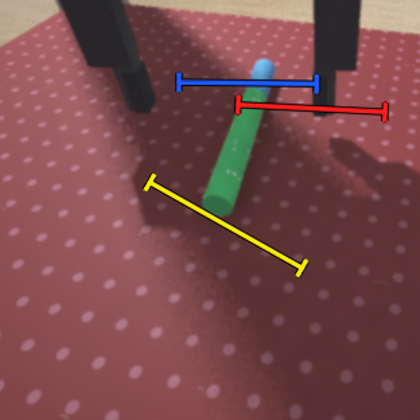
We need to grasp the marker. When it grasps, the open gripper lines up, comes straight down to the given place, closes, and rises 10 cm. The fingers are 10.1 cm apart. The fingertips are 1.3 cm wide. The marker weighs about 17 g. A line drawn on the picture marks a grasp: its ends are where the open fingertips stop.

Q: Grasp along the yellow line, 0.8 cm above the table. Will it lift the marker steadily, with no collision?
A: No
